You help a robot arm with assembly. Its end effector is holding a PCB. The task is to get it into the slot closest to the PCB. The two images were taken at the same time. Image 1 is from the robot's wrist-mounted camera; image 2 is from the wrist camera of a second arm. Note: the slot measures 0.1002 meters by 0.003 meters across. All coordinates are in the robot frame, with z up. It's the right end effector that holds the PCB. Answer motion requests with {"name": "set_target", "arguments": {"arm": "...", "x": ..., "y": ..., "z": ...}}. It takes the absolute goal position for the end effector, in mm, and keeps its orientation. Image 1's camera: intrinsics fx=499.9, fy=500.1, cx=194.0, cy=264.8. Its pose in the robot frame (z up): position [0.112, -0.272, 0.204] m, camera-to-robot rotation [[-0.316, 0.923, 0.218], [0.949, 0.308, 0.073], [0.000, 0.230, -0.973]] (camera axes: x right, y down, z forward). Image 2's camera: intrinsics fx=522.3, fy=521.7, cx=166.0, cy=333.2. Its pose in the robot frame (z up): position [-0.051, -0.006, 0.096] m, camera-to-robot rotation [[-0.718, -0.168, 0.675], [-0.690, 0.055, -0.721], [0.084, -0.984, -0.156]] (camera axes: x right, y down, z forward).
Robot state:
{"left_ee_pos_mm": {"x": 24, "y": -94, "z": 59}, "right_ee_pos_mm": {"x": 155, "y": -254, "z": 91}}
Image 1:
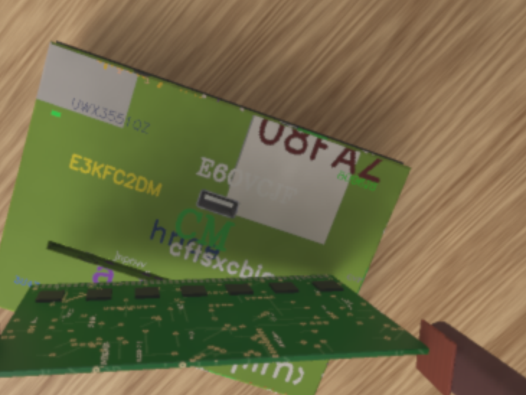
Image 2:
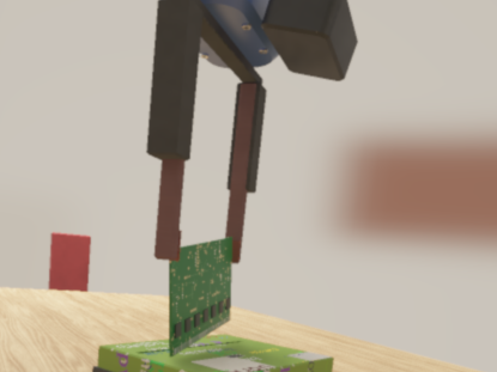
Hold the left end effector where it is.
{"name": "set_target", "arguments": {"arm": "left", "x": 24, "y": -94, "z": 59}}
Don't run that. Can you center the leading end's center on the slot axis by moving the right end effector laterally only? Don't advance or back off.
{"name": "set_target", "arguments": {"arm": "right", "x": 160, "y": -252, "z": 91}}
